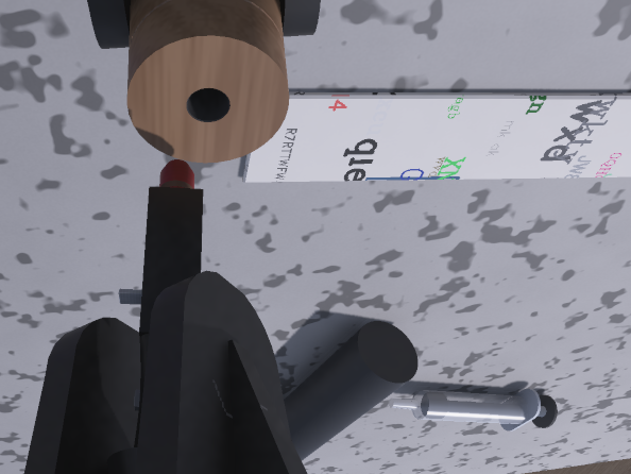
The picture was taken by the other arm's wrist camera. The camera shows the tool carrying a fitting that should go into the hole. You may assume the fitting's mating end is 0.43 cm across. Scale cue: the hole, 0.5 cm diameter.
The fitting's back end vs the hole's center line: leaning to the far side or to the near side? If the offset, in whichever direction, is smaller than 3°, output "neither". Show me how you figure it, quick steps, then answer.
Leading end at x=177, y=167
10 mm back along its center line: x=174, y=232
If it were straight, that would be at x=178, y=231
The difference has a component of 1.5 px to the far side
At about 5.19 px/mm, that's 1.5 / 5.19 = 0.3 mm
Its back end leans asin(0.3 / 10) = 2° that way, so its leading end points to the near side
=> neither
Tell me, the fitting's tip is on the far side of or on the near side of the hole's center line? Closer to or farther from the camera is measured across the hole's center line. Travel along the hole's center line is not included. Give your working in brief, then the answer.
Leading end at x=177, y=167, hole at x=208, y=105
Gap along the axis ≈ 1.8 mm
Pushed straight in, it lands at x=177, y=156
Its miss has a component of 51.0 px to the far side
Scale that way ≈ 6.09 px/mm
Offset = 51.0 / 6.09 = 8.4 mm
=> Far side
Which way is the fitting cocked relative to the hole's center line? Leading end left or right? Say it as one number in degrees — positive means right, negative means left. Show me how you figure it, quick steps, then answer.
Leading end at x=177, y=167
10 mm back along its center line: x=174, y=232
If it were straight, that would be at x=178, y=231
The difference has a component of 3.7 px left
At about 8.3 px/mm, that's 3.7 / 8.3 = 0.4 mm
Its back end leans asin(0.4 / 10) = 2° that way, so its leading end points right
=> 2
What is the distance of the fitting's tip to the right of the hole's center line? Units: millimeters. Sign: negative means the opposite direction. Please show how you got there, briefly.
Leading end at x=177, y=167, hole at x=208, y=105
Gap along the axis ≈ 1.8 mm
Pushed straight in, it lands at x=177, y=156
Its miss has a component of 31.5 px left
Scale that way ≈ 8.16 px/mm
Offset = 31.5 / 8.16 = 3.9 mm
=> -3.9
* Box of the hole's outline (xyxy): [187, 88, 229, 121]
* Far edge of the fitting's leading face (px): x=178, y=175
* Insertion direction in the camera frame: [-0.03, -0.89, 0.45]
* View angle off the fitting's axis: 49°
